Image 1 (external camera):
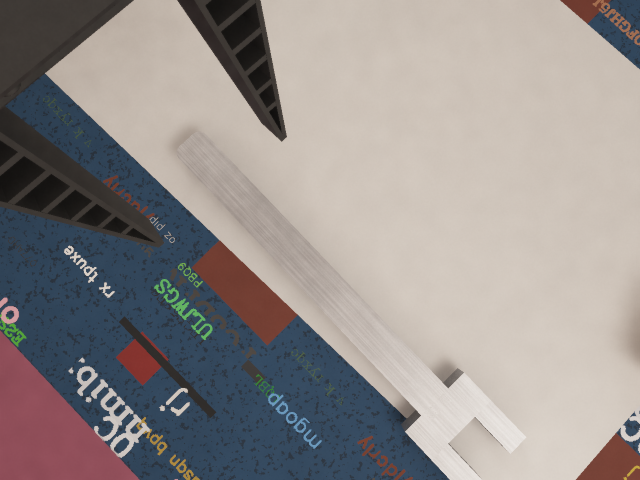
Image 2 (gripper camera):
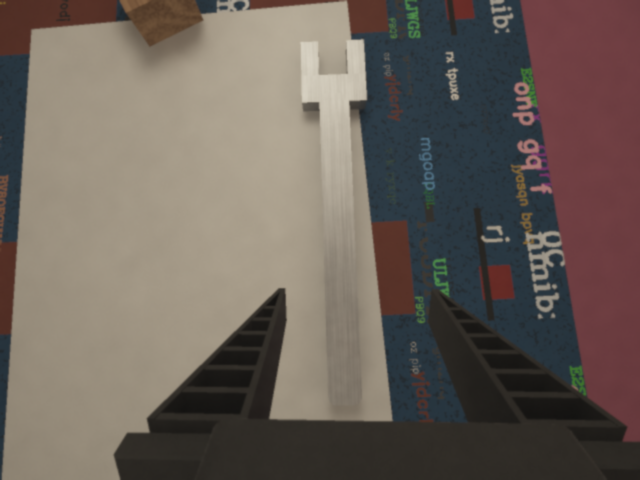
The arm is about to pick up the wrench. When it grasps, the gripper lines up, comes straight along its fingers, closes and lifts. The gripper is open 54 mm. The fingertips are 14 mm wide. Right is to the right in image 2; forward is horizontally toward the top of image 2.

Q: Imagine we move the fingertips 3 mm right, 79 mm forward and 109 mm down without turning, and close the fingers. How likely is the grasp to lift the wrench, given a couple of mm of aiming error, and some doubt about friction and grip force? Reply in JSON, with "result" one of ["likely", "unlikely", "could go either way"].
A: {"result": "likely"}

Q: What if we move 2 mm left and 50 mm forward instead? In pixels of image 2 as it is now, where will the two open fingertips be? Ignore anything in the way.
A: (283, 179) and (418, 179)

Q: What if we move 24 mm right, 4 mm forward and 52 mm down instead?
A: (343, 297) and (448, 298)
